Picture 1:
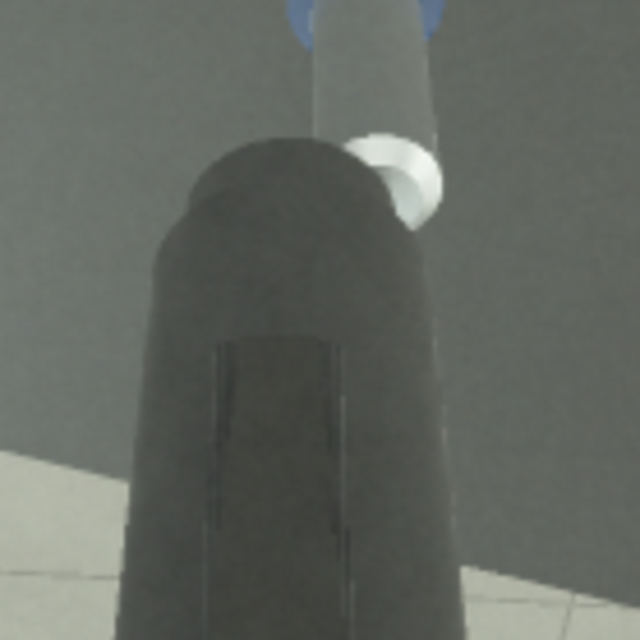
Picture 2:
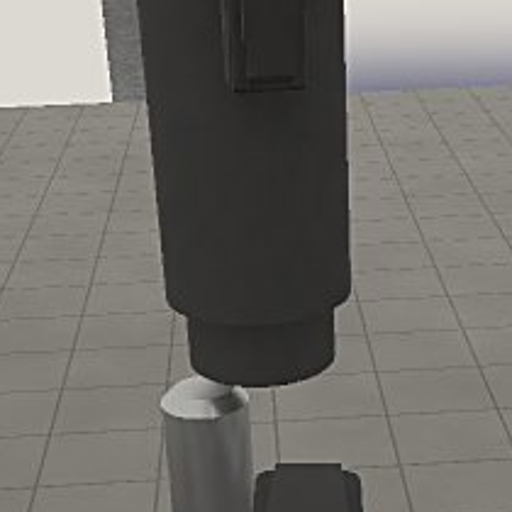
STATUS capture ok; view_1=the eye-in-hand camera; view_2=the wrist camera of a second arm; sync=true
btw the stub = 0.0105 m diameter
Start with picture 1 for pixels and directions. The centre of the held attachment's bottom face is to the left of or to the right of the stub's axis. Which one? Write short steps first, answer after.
Leading end at (290,223), stub at (379,200)
Gap along the axis ≈ 2.7 mm
Pushed straight on, it lands at (290,202)
Its miss has a component of 89.1 px left
Scale that way ≈ 12.31 px/mm
Offset = 89.1 / 12.31 = 7.2 mm
Answer: left

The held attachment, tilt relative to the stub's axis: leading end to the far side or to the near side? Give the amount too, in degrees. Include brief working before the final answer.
If it were straight, the held attachment would be seen about 37° from end-on
It's seen about 37° from end-on
Its rear end leans 37 - 37 = 0°
Answer: 0°

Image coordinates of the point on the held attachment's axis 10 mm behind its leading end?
(290,304)

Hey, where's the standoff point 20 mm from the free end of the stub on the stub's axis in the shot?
(391,367)

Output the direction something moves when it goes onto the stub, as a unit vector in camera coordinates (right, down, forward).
[-0.02, -0.53, 0.85]

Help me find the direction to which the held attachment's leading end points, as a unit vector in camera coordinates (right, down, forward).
[-0.02, -0.53, 0.85]

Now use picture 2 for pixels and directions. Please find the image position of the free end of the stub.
(203,387)

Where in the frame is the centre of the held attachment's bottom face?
(263,359)

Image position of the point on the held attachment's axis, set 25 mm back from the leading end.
(249,144)

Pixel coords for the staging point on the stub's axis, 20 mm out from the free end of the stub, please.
(189,220)

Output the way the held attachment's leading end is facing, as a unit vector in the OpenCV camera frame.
[0.03, 0.87, 0.50]

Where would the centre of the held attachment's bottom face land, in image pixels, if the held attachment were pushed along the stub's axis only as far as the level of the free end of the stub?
(264,380)

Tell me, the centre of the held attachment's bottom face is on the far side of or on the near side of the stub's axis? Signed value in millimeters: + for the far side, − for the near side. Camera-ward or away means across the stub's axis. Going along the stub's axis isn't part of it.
0.7

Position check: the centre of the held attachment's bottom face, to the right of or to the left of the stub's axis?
right
